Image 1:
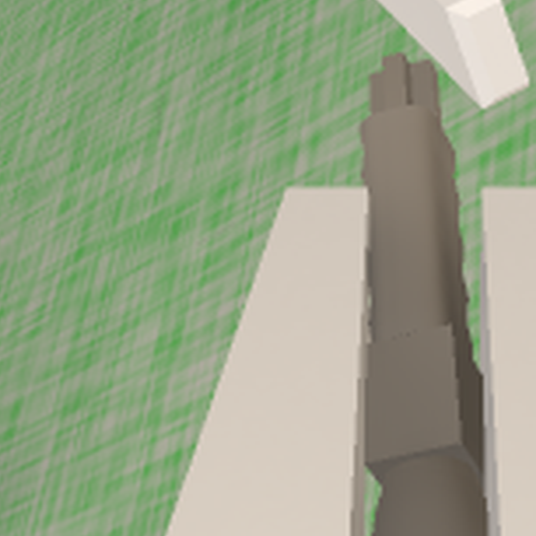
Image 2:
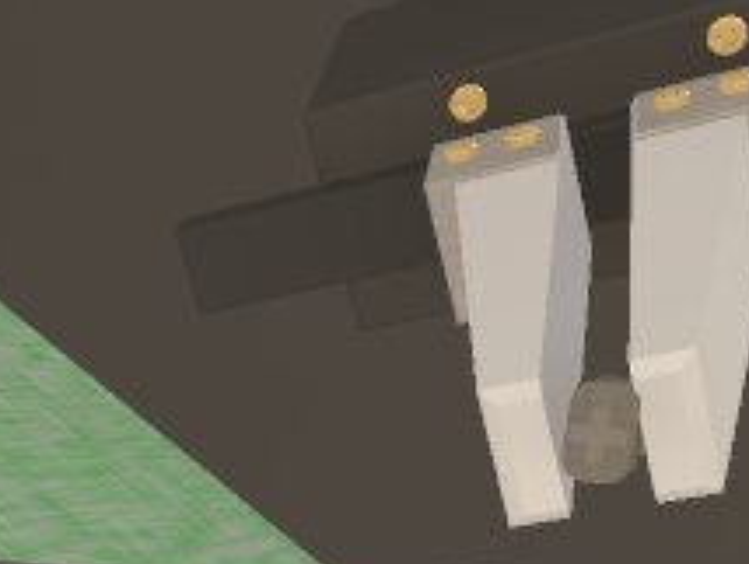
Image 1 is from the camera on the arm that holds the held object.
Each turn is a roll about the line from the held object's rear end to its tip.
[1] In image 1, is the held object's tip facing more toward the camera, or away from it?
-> away
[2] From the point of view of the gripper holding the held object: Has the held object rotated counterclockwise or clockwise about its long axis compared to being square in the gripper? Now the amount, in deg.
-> counterclockwise, 18°
